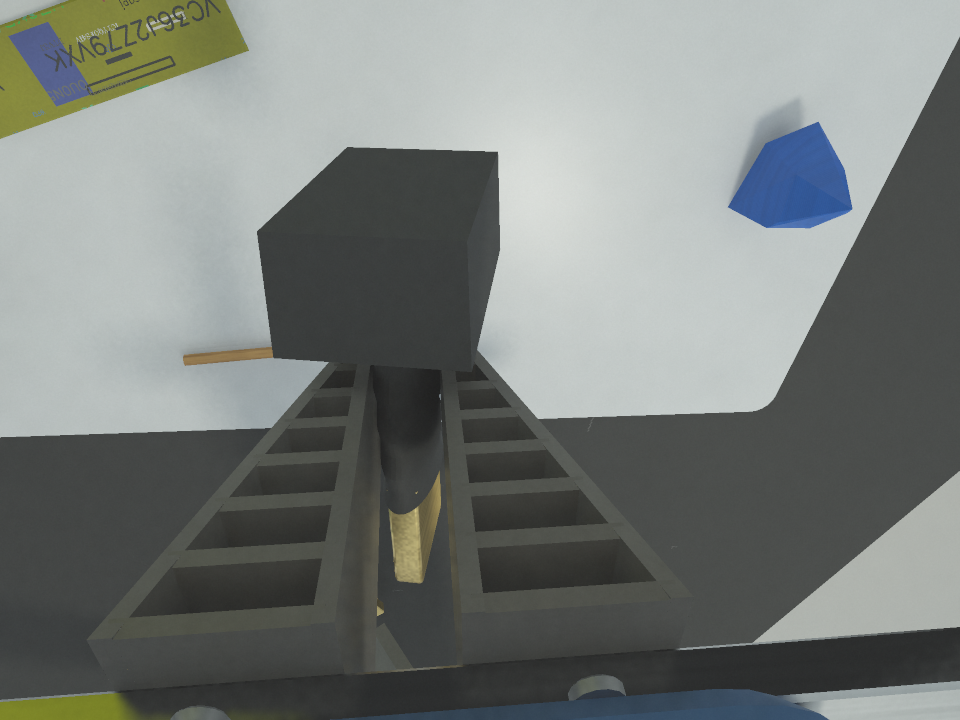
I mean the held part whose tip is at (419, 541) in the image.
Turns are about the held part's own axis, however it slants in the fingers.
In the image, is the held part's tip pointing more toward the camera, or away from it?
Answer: Away

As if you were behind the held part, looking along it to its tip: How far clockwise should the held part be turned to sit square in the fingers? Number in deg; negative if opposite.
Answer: -12.0

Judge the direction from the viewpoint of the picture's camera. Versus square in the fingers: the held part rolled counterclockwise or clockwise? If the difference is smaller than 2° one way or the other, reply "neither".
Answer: Clockwise

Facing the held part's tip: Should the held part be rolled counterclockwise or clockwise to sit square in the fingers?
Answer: Clockwise

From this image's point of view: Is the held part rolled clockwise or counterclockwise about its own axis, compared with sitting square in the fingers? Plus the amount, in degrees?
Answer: 12.0° clockwise
